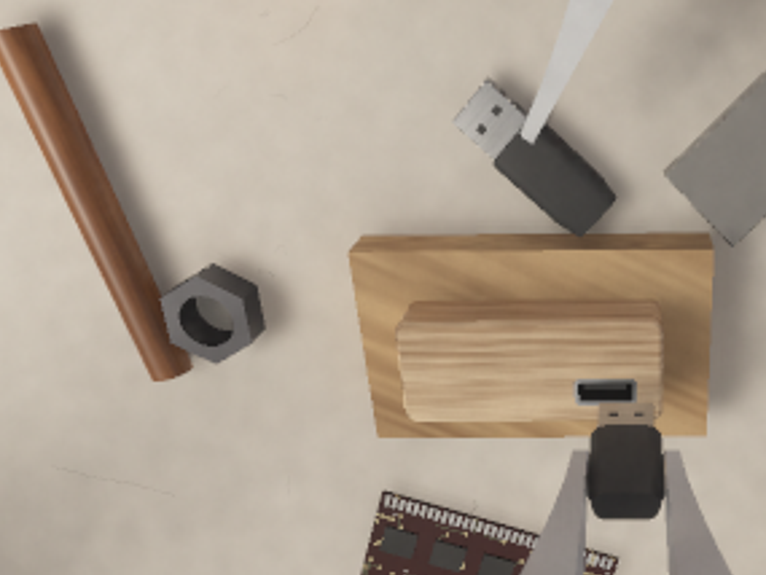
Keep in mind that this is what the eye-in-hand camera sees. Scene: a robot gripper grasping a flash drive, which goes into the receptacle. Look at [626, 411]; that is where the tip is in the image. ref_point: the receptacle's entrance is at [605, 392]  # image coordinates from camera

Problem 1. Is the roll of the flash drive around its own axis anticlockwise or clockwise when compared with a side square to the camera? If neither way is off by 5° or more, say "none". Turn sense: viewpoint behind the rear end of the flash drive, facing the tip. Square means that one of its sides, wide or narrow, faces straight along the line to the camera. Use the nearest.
none
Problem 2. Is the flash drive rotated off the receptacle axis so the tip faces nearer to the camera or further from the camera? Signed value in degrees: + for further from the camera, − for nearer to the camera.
-1
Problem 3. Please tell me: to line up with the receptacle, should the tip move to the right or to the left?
left
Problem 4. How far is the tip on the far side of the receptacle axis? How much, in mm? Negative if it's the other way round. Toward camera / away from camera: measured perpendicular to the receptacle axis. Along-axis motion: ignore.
0.7
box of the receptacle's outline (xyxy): [578, 382, 632, 401]
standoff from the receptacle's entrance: 8.2 mm
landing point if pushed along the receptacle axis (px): [626, 395]
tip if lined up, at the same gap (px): [604, 408]
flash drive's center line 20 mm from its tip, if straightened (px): [626, 457]
